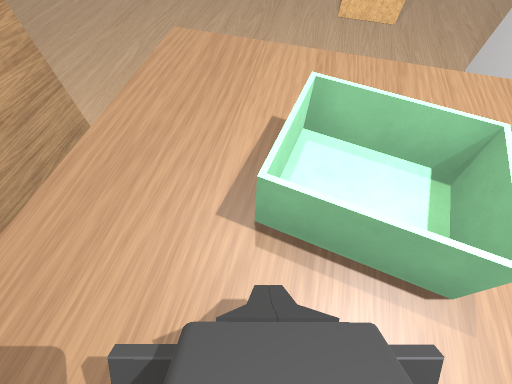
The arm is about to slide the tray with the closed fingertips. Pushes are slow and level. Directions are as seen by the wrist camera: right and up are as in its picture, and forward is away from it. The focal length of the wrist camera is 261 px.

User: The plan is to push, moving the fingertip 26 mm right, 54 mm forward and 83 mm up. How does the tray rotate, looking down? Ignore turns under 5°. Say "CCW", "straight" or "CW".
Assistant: CW

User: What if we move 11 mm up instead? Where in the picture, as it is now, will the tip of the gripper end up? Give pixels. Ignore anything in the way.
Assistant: (268, 270)

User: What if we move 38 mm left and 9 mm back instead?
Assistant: (189, 298)

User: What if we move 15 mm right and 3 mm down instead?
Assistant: (298, 297)
